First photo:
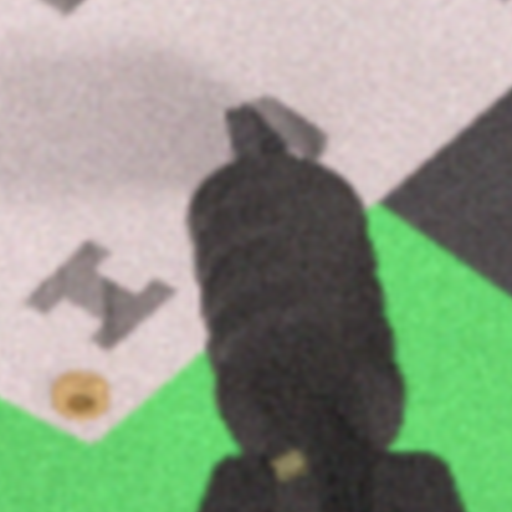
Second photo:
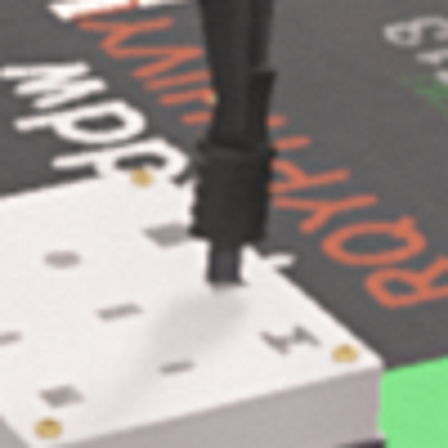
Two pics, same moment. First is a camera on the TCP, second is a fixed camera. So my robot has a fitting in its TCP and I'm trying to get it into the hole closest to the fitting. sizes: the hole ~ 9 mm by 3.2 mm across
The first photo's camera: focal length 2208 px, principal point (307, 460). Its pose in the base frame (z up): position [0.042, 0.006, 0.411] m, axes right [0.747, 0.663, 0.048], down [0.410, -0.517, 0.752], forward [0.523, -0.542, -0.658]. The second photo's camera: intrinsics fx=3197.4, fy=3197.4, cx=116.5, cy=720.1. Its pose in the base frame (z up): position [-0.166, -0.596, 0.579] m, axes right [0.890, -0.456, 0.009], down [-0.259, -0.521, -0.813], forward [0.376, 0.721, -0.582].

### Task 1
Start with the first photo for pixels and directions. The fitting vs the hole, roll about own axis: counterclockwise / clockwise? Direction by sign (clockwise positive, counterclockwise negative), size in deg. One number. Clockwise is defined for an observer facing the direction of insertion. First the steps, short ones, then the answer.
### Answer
Across its tip, its midline runs from (248, 137) to (270, 124)
Matched to the hole, that would run from (251, 139) to (268, 122)
So it's rolled about 17° clockwise
=> 17

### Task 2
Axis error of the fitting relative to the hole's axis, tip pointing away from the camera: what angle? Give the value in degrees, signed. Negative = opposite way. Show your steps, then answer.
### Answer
If it were straight, the fitting would be seen about 40° from end-on
It's seen about 43° from end-on
Its tail end leans 43 - 40 = 3° farther from the camera, so its tip points closer to the camera
=> -3
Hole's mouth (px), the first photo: (286, 126)
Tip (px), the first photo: (259, 131)
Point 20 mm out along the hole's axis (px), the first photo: (297, 292)
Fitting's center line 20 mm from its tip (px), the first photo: (293, 306)
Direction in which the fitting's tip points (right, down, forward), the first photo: [-0.15, -0.78, 0.61]
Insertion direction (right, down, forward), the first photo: [-0.05, -0.75, 0.66]
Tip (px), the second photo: (221, 282)
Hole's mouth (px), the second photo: (229, 285)
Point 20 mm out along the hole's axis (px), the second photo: (232, 198)
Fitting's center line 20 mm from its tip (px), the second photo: (231, 192)
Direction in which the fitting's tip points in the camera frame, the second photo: [-0.09, 0.85, 0.52]
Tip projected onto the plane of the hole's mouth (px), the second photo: (220, 289)
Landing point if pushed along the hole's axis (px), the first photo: (259, 118)
